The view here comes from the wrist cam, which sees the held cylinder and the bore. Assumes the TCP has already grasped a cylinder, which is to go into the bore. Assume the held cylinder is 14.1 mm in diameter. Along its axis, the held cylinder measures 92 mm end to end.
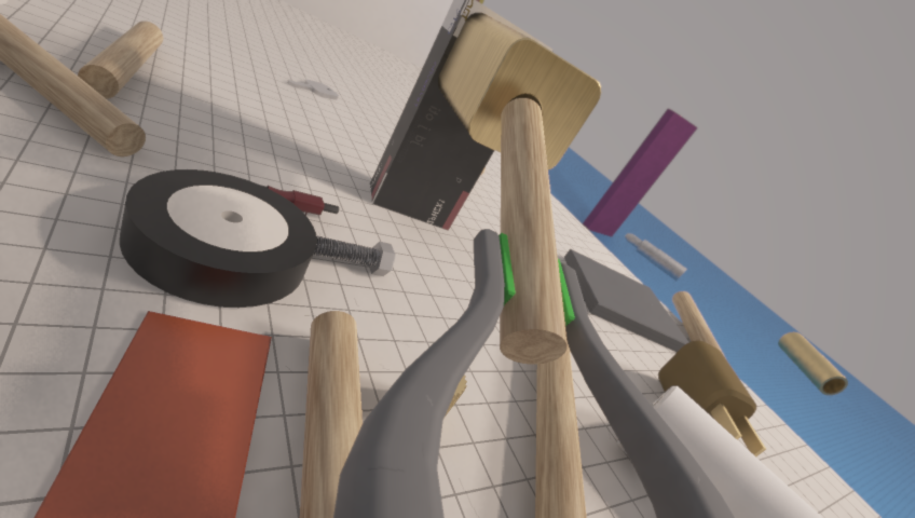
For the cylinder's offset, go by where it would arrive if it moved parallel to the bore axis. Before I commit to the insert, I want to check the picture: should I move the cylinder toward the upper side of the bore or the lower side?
Move it toward the lower side in the picture.

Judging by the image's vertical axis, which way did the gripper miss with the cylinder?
Up

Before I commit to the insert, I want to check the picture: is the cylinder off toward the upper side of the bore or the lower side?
It's off toward the upper side in the picture.

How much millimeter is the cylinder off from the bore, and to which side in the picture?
3.7 mm to the left

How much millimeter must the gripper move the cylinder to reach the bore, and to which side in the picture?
3.7 mm to the right

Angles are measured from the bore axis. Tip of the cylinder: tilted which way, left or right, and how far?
16° to the right

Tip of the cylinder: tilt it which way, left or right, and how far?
16° to the left

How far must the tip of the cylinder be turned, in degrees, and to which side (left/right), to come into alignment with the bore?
16 degrees, left

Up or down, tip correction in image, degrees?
Down 12°

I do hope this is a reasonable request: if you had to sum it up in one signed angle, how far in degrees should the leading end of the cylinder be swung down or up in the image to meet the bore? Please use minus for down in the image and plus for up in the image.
-12°
